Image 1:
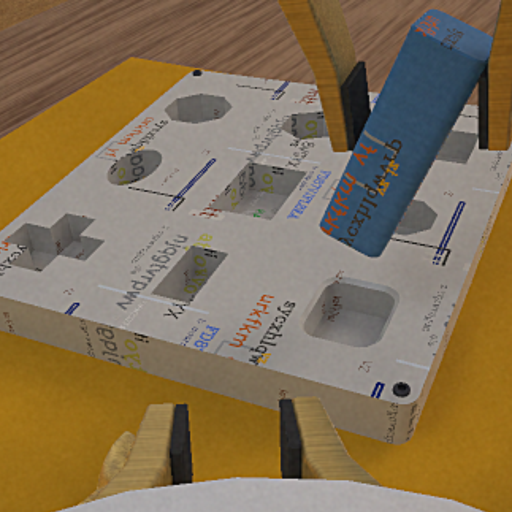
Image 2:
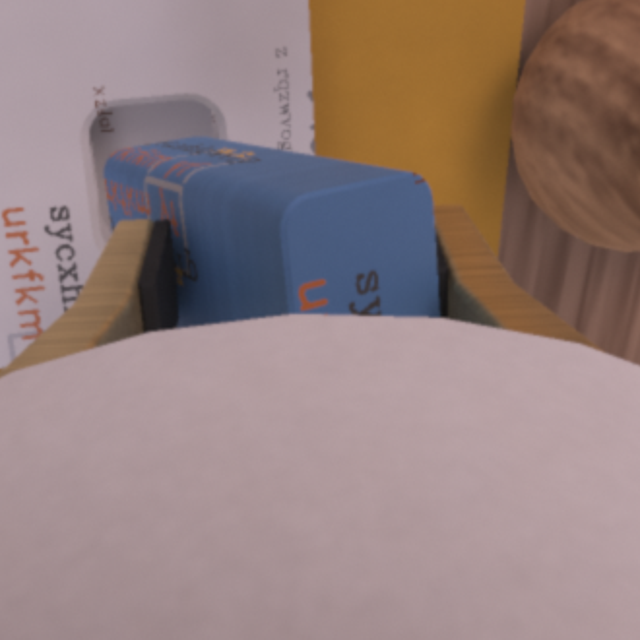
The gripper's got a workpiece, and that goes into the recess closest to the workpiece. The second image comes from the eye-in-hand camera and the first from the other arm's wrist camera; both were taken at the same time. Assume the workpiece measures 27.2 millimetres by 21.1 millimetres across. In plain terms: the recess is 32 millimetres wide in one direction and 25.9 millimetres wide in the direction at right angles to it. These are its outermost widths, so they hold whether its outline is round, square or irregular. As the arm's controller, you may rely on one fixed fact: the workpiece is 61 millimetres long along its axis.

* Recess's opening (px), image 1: (349, 310)
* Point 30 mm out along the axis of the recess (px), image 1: (354, 235)
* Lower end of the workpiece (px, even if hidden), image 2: (169, 220)
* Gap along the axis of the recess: 31 mm
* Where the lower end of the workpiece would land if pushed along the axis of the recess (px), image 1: (353, 305)
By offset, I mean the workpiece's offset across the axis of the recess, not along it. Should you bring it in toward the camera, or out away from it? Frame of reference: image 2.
Out away from it
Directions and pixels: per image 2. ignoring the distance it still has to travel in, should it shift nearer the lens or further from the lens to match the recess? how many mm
further from the lens, 3 mm
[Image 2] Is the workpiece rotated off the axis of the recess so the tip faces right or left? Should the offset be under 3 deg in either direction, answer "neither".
Left
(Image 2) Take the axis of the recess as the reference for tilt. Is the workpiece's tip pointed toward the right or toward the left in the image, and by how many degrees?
Toward the left, 20°
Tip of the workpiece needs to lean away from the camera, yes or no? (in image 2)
No
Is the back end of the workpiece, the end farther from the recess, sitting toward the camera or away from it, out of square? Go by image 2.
Toward the camera
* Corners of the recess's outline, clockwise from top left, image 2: (84, 110), (216, 98), (228, 246), (103, 261)
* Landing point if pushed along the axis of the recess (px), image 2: (159, 168)
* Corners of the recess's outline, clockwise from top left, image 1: (330, 276), (399, 291), (372, 348), (297, 329)
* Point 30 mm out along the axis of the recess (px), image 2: (169, 232)
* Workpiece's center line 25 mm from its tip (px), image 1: (394, 157)
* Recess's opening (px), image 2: (159, 181)
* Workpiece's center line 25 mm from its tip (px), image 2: (233, 244)
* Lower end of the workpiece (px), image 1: (358, 227)
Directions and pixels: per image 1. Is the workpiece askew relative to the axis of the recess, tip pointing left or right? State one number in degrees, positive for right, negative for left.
-21
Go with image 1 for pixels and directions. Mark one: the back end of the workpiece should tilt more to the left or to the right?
left
